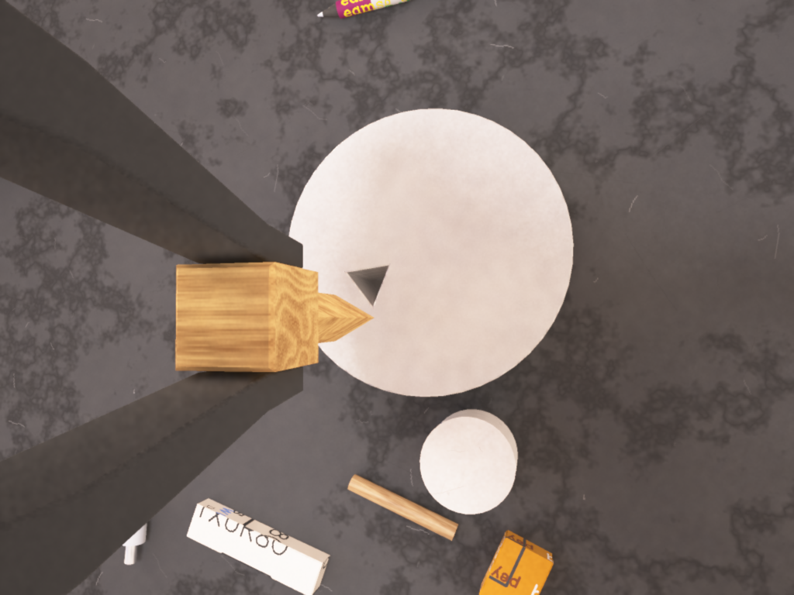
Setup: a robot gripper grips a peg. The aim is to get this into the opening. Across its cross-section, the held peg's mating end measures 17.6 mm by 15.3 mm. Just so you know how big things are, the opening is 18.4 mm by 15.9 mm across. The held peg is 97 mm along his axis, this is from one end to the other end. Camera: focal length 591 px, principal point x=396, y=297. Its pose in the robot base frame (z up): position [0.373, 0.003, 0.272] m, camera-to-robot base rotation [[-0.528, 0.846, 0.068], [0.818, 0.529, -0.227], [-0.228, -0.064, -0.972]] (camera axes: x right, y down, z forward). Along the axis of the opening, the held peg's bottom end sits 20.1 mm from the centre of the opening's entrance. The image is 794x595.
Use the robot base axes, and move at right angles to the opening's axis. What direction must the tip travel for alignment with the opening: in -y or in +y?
-y
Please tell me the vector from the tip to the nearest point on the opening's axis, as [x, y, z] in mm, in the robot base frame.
[-14.3, -6.7, 0.0]
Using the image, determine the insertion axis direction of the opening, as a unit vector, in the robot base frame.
[0.00, 0.00, -1.00]
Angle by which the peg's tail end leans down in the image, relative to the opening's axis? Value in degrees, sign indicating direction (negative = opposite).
+1
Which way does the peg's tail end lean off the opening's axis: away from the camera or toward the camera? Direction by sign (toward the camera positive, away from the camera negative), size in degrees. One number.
+2
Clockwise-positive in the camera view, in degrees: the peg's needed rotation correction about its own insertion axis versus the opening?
-38°
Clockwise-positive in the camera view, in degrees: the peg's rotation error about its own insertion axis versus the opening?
38°
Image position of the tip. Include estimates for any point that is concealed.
x=349, y=317
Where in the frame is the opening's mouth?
x=369, y=281
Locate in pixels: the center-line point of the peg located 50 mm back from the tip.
x=300, y=317
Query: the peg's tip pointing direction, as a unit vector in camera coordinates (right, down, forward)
[0.21, 0.04, 0.98]
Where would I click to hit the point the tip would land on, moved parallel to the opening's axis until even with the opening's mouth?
x=364, y=319
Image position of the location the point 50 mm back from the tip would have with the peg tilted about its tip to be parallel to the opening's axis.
x=297, y=312
